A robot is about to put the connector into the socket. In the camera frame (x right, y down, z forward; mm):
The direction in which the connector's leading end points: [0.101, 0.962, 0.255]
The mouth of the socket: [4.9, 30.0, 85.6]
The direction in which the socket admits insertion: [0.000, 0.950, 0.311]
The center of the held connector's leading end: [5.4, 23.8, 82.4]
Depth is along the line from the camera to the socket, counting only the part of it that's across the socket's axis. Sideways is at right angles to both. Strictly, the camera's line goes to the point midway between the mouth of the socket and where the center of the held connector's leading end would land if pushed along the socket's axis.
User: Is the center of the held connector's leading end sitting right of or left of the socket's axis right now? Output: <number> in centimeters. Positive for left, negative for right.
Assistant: -0.1
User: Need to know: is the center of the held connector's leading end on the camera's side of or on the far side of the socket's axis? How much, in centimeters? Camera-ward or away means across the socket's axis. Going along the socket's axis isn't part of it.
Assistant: Camera's side, 0.1 cm
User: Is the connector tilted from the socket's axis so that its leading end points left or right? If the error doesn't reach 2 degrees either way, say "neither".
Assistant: Right
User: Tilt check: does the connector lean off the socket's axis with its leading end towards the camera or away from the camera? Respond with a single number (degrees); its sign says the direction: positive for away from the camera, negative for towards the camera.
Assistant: -3
